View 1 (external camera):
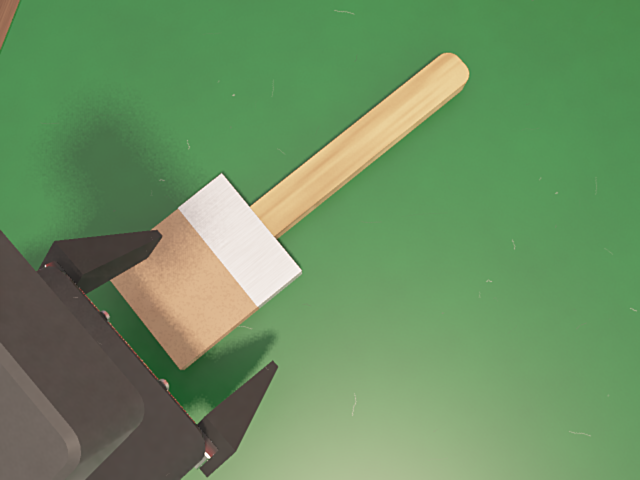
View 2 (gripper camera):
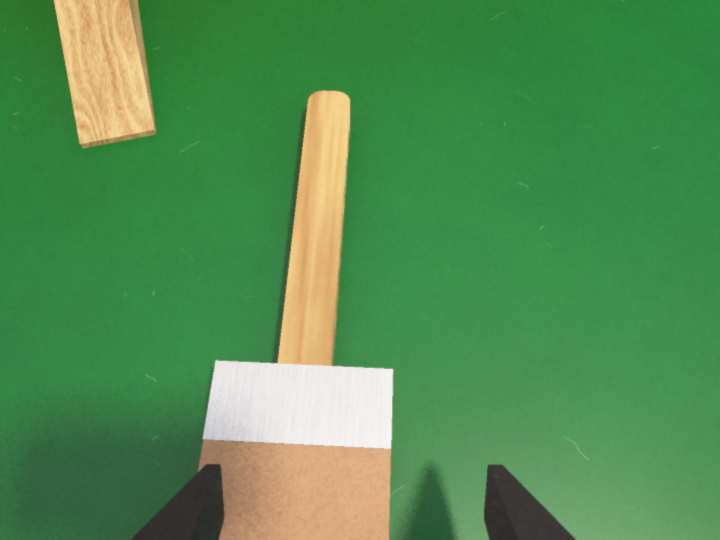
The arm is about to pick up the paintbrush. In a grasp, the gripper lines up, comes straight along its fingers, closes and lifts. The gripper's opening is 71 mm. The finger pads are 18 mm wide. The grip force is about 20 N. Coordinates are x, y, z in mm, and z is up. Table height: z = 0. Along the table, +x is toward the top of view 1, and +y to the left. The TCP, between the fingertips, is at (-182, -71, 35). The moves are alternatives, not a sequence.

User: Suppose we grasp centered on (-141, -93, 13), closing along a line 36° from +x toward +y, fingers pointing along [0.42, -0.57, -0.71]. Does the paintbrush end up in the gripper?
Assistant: Yes.

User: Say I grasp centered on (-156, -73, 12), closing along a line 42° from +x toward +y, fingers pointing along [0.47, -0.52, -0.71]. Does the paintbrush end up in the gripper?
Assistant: Yes

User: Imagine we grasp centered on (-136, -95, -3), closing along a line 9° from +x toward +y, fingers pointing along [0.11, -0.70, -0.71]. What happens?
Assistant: A finger hits the paintbrush on the way in.

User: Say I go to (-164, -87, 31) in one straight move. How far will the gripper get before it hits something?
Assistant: All the way

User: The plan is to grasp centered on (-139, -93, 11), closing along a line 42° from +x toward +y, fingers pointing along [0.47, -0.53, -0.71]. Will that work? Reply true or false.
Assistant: true

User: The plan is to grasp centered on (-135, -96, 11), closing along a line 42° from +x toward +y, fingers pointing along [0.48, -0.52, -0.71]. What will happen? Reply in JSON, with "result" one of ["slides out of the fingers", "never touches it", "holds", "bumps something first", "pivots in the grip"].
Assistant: {"result": "holds"}

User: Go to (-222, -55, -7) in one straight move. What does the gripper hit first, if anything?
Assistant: The paintbrush

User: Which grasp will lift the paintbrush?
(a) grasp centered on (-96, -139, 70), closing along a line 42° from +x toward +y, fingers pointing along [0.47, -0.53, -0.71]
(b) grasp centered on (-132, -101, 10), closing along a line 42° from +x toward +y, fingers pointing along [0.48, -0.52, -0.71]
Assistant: (b)

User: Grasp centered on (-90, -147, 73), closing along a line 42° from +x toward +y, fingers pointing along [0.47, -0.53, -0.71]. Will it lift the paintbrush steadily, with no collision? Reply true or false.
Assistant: false

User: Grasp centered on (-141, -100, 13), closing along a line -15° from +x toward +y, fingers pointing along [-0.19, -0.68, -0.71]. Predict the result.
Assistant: A finger hits the paintbrush on the way in.

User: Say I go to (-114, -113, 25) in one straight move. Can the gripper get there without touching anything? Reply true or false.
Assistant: true
